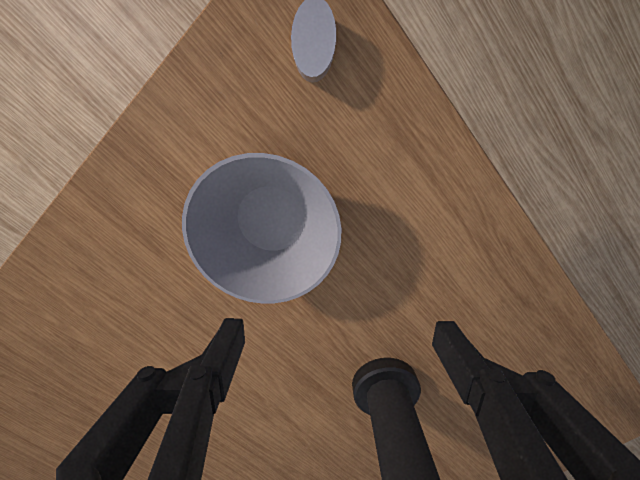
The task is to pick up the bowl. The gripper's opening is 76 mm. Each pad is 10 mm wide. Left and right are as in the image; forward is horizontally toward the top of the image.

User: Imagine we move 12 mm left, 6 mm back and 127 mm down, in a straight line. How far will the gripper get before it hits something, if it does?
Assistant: All the way
